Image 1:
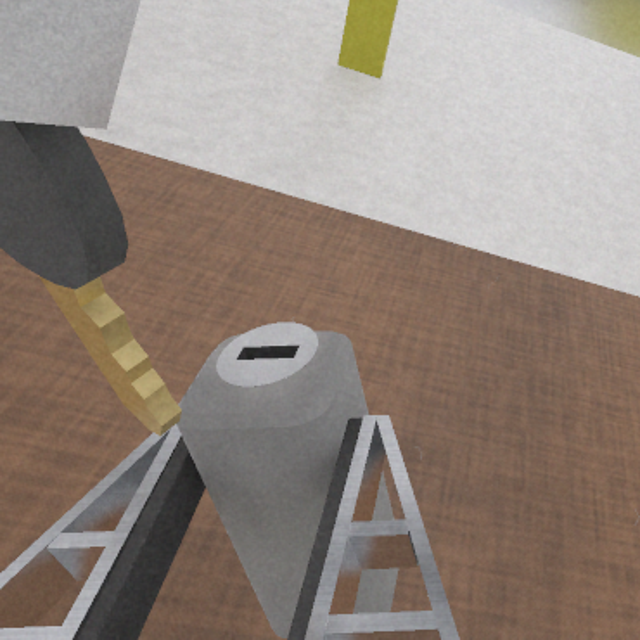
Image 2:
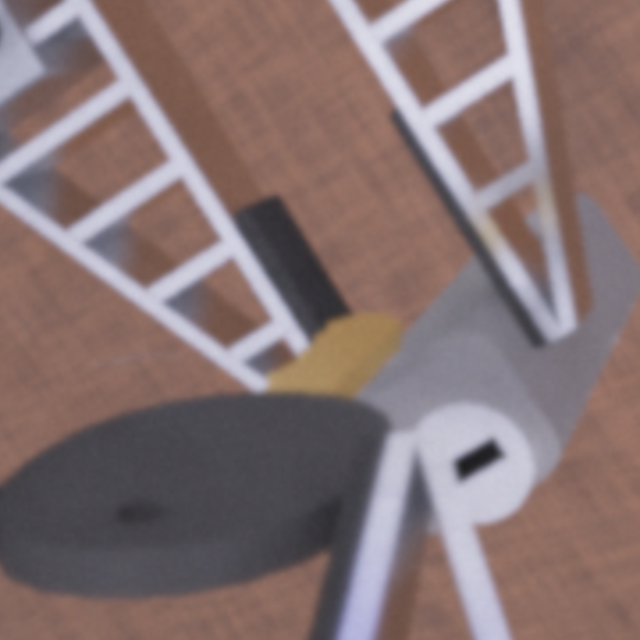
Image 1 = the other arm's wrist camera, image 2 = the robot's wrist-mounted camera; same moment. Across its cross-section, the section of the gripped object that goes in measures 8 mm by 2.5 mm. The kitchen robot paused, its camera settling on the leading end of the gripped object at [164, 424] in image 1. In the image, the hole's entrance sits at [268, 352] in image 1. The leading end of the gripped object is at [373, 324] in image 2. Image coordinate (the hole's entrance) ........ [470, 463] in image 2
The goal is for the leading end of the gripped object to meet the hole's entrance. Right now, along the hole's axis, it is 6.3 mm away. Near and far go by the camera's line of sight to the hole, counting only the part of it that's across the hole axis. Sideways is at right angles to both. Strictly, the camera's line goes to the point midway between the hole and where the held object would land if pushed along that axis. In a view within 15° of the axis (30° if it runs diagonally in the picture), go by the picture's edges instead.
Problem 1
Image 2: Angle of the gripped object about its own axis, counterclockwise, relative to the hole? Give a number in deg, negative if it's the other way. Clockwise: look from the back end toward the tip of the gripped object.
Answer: -31.2
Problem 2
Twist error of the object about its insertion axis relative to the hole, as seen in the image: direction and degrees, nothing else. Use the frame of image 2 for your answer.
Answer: clockwise 31.2°
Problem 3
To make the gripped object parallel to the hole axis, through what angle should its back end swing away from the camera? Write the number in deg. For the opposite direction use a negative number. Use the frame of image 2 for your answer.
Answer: 4.0
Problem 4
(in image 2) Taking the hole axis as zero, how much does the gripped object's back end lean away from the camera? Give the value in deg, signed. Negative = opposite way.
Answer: -4.0
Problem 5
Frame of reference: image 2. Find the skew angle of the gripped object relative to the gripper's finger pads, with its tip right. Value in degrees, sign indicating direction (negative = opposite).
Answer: 5.4
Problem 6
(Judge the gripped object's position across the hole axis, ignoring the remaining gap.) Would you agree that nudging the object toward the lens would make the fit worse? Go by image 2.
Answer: Yes
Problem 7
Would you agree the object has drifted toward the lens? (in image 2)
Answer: Yes
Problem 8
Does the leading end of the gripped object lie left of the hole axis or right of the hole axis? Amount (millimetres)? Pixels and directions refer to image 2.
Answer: 17.1 mm left
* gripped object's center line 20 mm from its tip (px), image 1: [79, 289]
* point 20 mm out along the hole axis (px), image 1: [229, 236]
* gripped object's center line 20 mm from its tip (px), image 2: [292, 399]
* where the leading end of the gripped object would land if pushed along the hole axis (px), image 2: [395, 301]
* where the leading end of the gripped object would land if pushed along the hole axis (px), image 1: [181, 461]
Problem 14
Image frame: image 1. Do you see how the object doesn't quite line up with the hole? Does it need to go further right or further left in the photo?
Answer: It needs to go further right.
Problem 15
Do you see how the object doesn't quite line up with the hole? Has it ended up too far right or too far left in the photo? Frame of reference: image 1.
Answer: It's ended up too far left.
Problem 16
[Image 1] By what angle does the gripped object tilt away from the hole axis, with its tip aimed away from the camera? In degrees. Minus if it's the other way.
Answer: 0.1
